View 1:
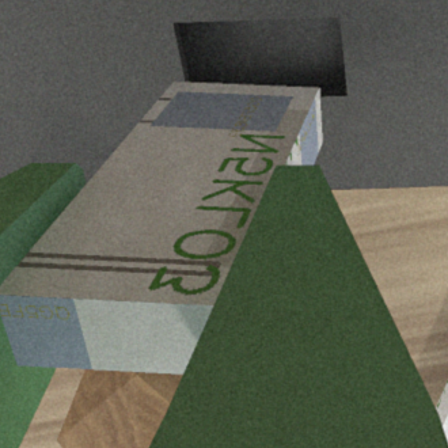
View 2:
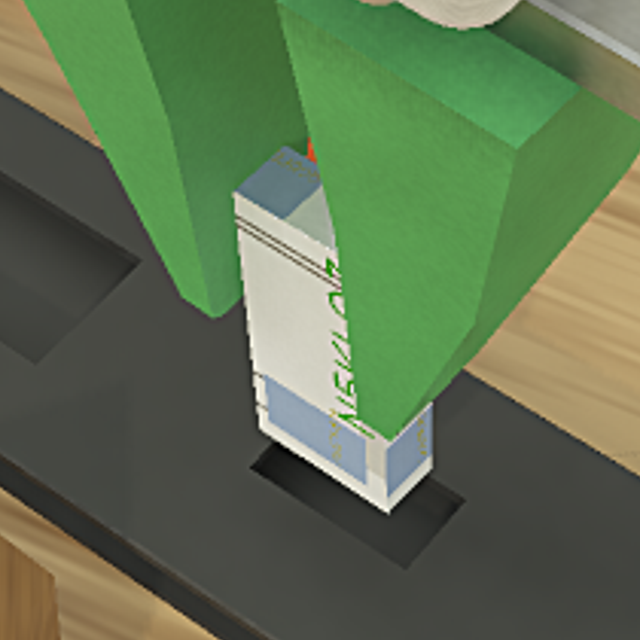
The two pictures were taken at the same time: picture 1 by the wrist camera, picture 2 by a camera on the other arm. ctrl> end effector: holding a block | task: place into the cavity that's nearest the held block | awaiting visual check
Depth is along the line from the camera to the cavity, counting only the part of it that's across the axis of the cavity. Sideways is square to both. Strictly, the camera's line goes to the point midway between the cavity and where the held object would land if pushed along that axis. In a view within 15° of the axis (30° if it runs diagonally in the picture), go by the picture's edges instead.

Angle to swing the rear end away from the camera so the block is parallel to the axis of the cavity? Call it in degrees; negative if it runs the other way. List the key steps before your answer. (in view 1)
Tip at (249, 112)
30 mm back along its center line: (159, 262)
If it were straight, that would be at (182, 262)
The difference has a component of 8.5 px away from the camera
At about 8.49 px/mm, that's 8.5 / 8.49 = 1.0 mm
Its rear end leans asin(1.0 / 30) = 2° that way, so its tip points toward the camera
So: -2
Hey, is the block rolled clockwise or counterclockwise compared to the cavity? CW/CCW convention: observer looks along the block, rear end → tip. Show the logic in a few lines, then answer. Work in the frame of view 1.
Across its tip, its midline runs from (178, 109) to (321, 115)
Matched to the cavity, that would run from (178, 112) to (320, 112)
So it's rolled about 3° clockwise
So: clockwise
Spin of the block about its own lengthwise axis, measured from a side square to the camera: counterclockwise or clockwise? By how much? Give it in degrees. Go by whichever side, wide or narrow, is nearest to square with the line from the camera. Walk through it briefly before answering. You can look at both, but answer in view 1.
Across its tip, its midline runs from (178, 109) to (321, 115)
Square to the camera, that would run from (183, 75) to (312, 147)
So it's rolled about 32° counterclockwise
So: counterclockwise, 32 deg
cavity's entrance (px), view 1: (262, 60)
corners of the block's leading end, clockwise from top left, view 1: (173, 81), (319, 87), (322, 141), (182, 135)
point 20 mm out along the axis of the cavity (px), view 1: (229, 130)
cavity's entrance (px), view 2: (357, 483)
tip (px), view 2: (345, 448)
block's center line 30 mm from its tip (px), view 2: (333, 272)
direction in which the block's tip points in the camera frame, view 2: [0.08, 0.60, 0.80]
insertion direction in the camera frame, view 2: [0.03, 0.56, 0.83]
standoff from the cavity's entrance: 10.5 mm
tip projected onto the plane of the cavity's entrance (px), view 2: (343, 498)
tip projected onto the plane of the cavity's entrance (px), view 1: (264, 77)
